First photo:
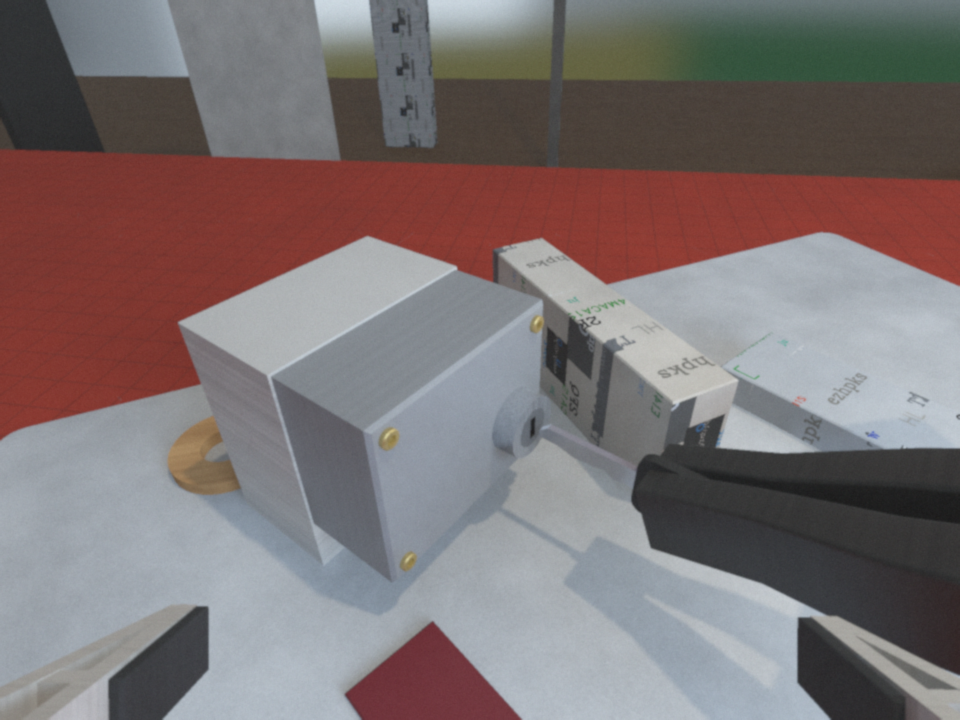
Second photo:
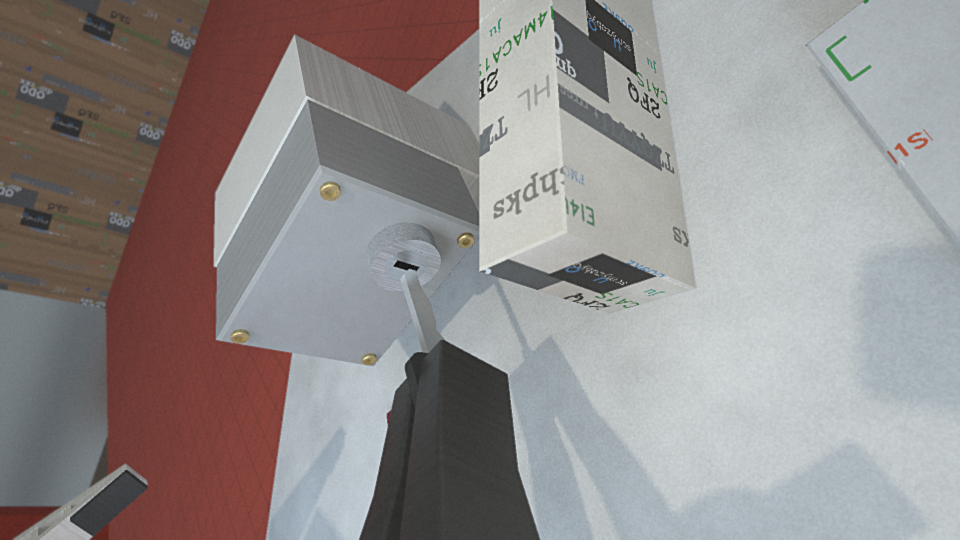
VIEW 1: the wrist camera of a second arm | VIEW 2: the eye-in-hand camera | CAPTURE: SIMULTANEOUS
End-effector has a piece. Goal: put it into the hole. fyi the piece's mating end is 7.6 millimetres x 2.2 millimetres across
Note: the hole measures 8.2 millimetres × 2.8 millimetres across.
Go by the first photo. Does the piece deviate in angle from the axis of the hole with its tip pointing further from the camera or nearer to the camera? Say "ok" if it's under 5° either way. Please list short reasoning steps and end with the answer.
If it were straight, the piece would be seen about 67° from end-on
It's seen about 68° from end-on
Its back end leans 68 - 67 = 1° further from the camera, so its tip points nearer to the camera
So: ok

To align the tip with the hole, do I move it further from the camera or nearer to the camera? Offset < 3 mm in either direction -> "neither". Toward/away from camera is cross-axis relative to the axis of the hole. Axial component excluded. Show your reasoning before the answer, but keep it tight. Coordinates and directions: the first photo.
The first photo: tip at (540, 431), hole at (532, 427)
The second photo: tip at (410, 272), hole at (406, 266)
Let g be the gap along the axis, d the offset away from the first photo's camera, and s the offset downward in the first photo
s ≈ -0.1 mm
In the first photo it looks 2.8 mm out along the axis: 0.92 g + 0.4 d = 2.8
In the second photo it looks 0.6 mm across the axis (right is positive): 1.0 d - 0.01 s = 0.6
Solving: g = 2.8 mm, d = 0.6 mm
So: neither

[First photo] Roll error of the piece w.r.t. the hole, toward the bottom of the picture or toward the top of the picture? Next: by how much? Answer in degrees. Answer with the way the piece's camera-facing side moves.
0°
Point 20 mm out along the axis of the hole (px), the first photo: (588, 454)
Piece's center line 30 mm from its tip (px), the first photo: (627, 474)
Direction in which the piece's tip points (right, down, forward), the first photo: [-0.79, -0.36, 0.50]
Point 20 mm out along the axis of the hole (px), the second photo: (421, 315)
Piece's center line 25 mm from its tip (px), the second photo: (431, 336)
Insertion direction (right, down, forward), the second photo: [-0.29, -0.69, 0.66]
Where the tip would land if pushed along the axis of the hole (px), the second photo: (408, 265)
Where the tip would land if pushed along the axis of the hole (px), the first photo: (533, 427)

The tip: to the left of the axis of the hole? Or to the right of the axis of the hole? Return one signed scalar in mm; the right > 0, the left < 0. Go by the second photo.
+0.6

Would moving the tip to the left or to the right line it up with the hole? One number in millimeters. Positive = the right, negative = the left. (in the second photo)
-0.6
